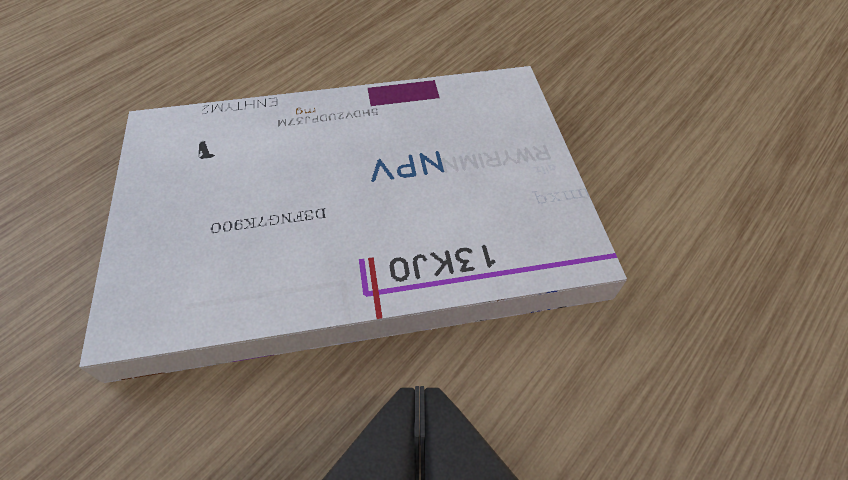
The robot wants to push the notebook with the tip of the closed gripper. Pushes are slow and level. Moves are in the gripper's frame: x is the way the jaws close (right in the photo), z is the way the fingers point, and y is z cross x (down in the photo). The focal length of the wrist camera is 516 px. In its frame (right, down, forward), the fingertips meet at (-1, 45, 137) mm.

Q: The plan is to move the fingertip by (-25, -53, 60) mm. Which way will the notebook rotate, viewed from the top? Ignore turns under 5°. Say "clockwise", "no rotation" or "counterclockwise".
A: no rotation
